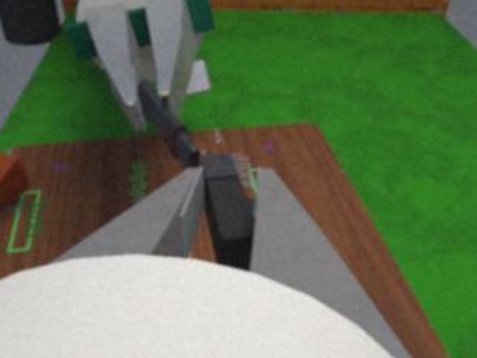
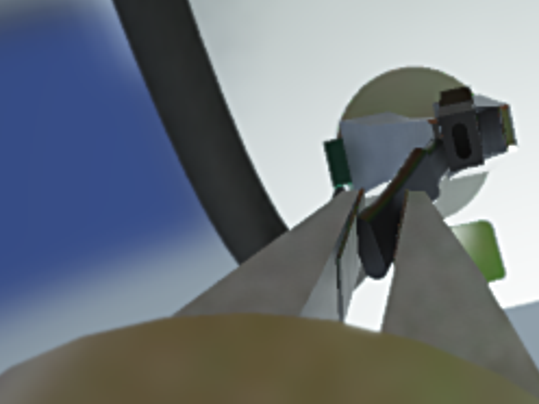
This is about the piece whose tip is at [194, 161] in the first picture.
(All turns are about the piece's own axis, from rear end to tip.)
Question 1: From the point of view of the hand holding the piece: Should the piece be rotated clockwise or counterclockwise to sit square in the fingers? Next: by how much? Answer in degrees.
clockwise, 18°
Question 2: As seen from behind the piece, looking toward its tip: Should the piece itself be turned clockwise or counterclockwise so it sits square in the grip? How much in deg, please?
clockwise, 18°
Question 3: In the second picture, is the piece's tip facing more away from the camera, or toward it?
away
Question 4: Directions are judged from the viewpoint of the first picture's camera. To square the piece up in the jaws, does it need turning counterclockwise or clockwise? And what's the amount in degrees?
counterclockwise, 18°
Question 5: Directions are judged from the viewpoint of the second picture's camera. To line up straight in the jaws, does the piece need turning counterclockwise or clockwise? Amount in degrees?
clockwise, 18°
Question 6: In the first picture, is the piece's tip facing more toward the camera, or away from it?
toward
